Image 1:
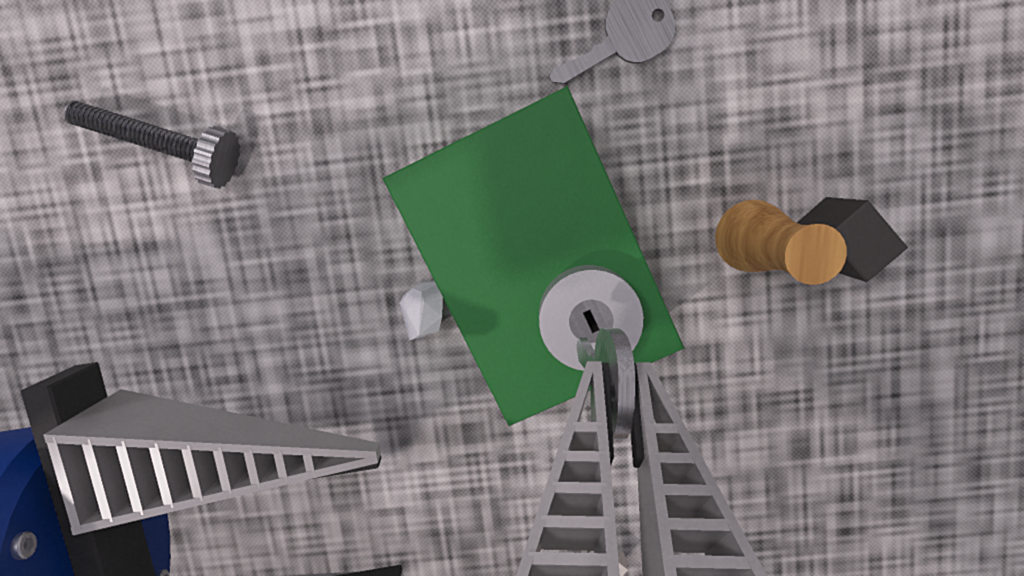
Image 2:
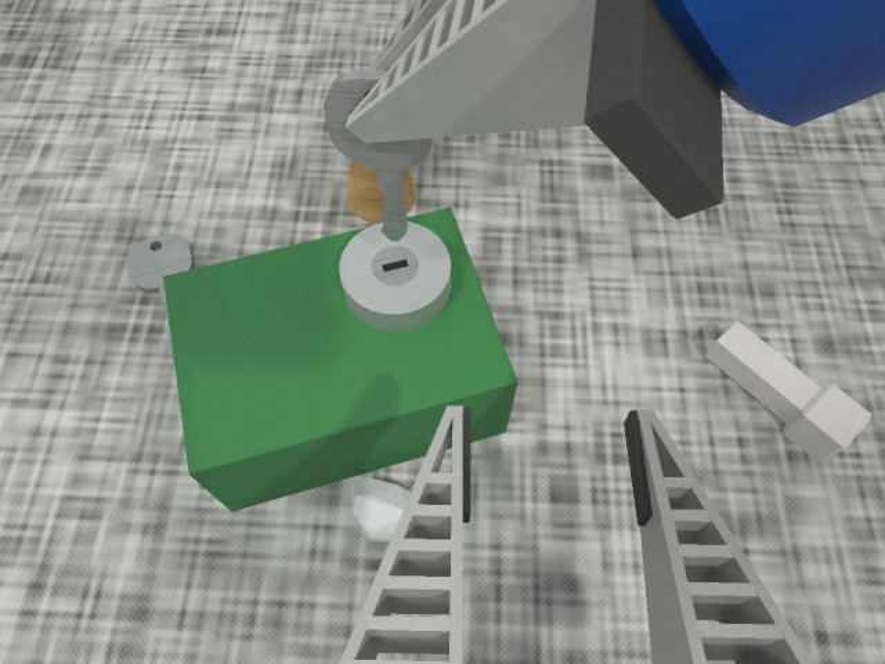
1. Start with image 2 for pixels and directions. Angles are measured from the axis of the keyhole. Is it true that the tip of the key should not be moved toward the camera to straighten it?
Yes

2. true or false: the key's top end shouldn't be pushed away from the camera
true

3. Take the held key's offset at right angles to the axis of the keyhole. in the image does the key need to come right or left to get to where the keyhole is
left

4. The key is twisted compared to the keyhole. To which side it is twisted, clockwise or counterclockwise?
Clockwise

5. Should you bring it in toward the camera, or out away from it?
Out away from it

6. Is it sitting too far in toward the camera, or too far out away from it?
Too far in toward the camera
